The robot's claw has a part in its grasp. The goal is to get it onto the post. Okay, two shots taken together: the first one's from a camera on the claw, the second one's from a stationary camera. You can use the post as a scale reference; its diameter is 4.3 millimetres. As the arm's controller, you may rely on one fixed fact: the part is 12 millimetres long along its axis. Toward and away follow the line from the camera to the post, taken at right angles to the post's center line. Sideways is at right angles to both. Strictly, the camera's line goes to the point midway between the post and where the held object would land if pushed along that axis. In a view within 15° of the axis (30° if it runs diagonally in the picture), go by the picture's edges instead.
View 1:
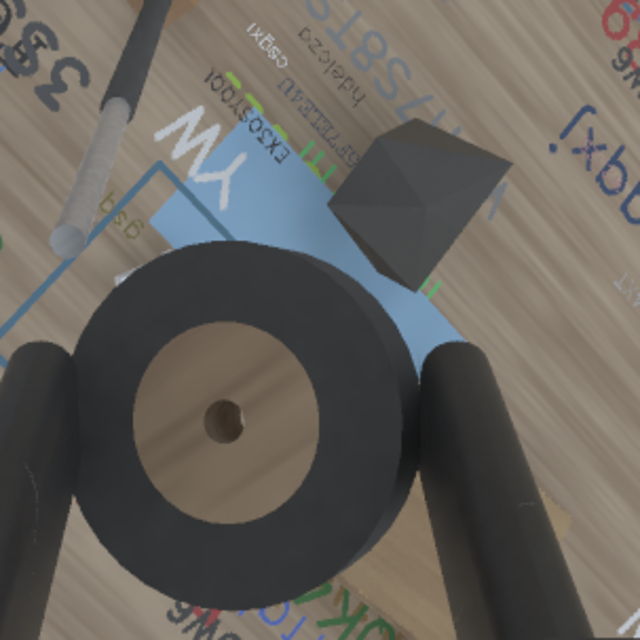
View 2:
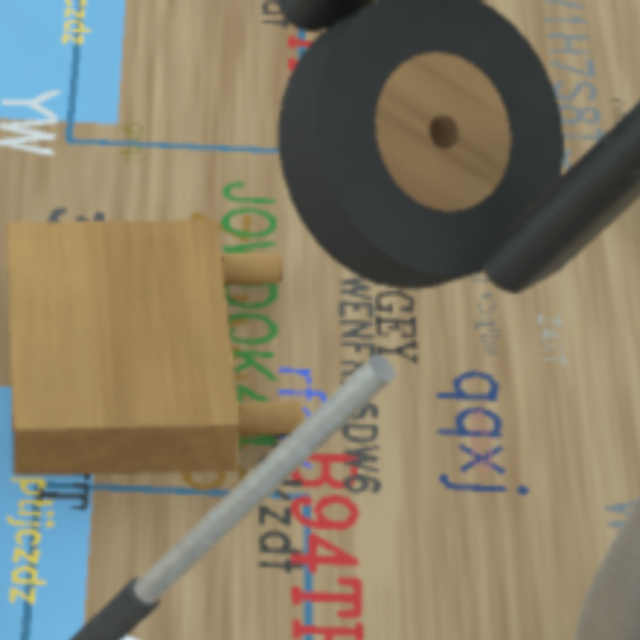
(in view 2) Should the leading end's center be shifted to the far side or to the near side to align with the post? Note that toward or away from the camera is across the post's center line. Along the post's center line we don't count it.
near side

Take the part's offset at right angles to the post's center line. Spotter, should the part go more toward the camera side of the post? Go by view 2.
Yes

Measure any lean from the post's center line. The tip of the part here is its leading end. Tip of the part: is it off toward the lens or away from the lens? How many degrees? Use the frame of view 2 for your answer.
Away from the lens, 27°

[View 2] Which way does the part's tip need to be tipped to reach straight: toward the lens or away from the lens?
Toward the lens, by 27°.

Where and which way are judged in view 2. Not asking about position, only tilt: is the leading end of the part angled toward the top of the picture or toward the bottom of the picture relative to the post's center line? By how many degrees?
up, 14°

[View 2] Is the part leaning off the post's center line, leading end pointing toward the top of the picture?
yes
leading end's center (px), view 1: (259, 415)
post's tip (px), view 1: (67, 241)
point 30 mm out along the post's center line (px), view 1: (26, 350)
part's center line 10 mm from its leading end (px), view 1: (229, 420)
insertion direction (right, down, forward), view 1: [0.00, -0.27, 0.96]
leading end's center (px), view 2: (398, 151)
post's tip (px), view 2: (382, 367)
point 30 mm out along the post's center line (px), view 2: (526, 231)
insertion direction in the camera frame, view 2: [-0.54, 0.47, 0.70]
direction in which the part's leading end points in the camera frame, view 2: [-0.43, 0.00, 0.90]
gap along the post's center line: 12 mm
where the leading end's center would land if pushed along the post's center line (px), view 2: (344, 207)
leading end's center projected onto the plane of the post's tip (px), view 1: (258, 366)

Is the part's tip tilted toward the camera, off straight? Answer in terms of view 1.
No.

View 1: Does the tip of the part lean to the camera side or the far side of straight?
It leans to the far side, by 21°.
